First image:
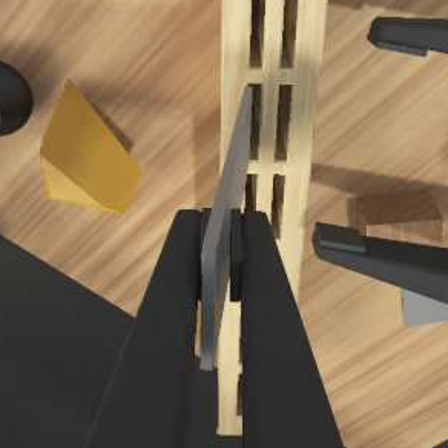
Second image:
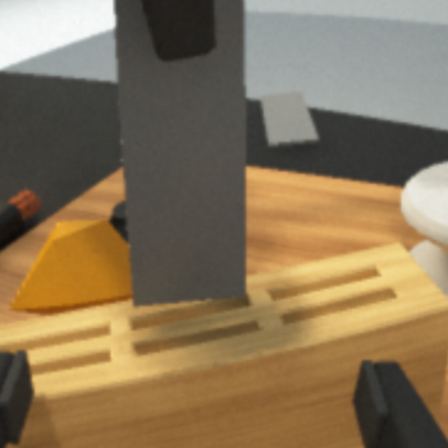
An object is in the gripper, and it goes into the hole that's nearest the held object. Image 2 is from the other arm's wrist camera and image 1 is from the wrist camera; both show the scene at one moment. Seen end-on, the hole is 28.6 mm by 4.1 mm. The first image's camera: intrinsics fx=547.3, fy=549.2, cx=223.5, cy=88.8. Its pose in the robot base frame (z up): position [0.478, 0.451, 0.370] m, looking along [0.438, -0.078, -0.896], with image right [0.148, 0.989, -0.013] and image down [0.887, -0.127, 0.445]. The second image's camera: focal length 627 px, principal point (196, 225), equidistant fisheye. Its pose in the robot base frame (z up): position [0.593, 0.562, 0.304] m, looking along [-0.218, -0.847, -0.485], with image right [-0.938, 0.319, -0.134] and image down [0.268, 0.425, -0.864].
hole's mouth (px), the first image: (253, 124)
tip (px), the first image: (247, 125)
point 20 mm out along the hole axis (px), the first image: (256, 159)
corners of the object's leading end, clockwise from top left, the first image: (244, 86), (252, 86), (249, 164), (241, 163)
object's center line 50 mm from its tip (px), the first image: (229, 208)
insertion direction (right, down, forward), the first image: [0.01, -0.44, 0.90]
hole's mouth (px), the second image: (189, 312)
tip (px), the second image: (189, 299)
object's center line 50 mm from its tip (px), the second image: (182, 91)
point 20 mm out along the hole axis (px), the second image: (177, 240)
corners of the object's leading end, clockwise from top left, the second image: (133, 302), (243, 292), (245, 296), (133, 307)
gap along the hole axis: 2 mm
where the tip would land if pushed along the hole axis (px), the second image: (190, 306)
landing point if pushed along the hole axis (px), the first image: (246, 123)
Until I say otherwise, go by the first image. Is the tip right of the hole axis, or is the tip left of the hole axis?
left
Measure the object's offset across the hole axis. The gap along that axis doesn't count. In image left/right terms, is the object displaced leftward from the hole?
Yes
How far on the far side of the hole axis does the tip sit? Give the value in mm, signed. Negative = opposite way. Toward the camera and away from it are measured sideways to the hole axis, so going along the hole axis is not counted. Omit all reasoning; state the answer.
-1
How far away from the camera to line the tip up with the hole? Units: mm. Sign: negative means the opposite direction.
1
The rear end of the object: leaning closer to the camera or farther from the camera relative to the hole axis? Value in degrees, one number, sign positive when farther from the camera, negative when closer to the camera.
-8
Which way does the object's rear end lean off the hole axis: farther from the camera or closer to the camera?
closer
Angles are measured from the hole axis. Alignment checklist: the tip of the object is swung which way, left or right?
right
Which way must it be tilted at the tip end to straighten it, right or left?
left
